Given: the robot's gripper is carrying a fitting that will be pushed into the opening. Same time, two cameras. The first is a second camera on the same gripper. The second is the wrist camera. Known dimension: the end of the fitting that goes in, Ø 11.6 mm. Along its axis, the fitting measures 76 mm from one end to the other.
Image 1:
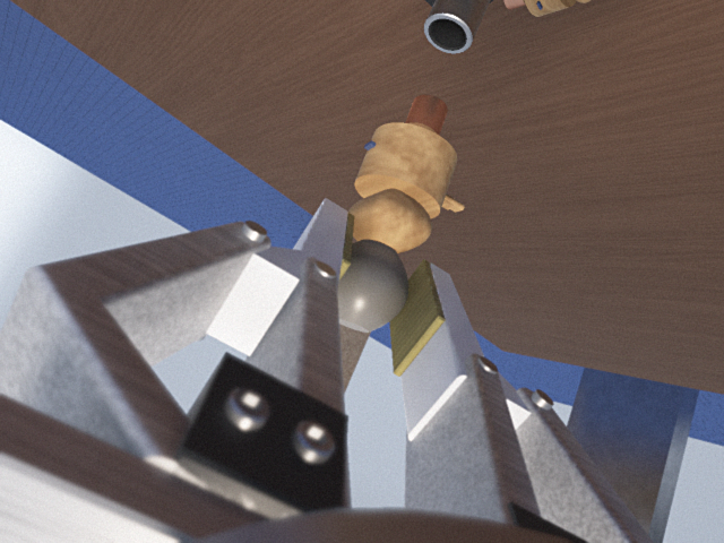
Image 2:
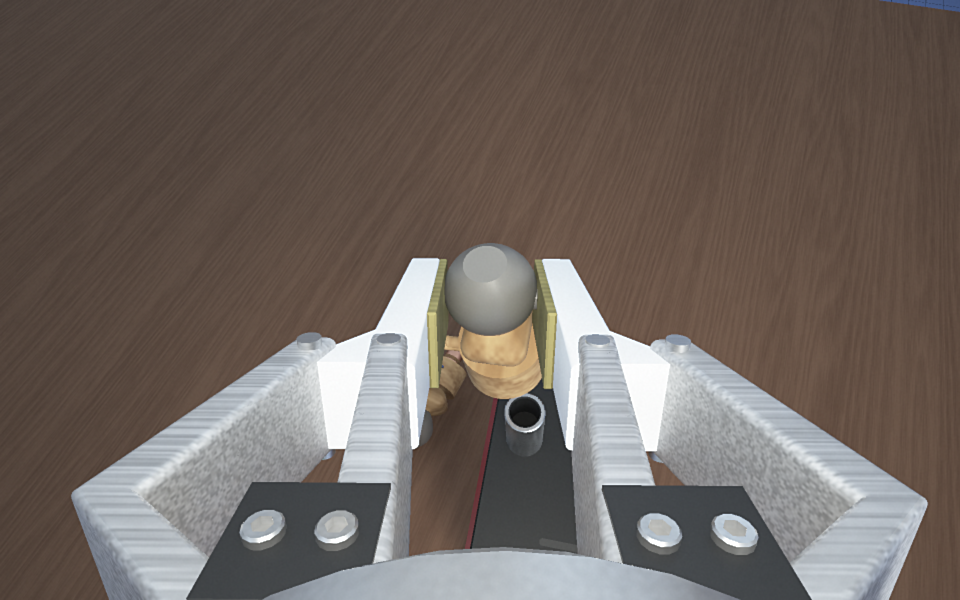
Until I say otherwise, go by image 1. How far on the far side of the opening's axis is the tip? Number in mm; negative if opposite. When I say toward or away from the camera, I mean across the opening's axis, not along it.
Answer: +5.6
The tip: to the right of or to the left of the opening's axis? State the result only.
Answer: Right
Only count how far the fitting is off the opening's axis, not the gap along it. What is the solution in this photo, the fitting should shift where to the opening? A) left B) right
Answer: A
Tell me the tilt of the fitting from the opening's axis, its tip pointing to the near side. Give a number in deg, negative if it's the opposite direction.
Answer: +1
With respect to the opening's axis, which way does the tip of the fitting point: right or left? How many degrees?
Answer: 4° left
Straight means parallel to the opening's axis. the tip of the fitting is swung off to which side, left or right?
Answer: left
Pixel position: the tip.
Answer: (430, 105)
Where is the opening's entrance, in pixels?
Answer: (447, 35)
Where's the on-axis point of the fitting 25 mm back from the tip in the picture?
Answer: (406, 172)
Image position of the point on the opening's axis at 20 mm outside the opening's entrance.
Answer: (424, 84)
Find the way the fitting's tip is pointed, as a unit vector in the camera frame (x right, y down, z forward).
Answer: [0.34, -0.91, 0.24]
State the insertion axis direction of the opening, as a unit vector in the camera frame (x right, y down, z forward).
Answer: [0.39, -0.88, 0.26]
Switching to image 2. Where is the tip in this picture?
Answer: (509, 379)
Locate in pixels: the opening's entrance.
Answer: (524, 411)
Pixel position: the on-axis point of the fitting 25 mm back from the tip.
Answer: (503, 350)
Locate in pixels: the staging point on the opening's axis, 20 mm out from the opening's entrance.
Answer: (525, 393)
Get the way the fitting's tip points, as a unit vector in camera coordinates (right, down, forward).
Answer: [0.13, 0.51, 0.85]
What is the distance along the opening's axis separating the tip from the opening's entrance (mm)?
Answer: 22.2
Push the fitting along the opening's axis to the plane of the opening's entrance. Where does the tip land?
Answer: (510, 401)
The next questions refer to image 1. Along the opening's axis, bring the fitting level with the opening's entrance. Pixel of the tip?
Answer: (455, 52)
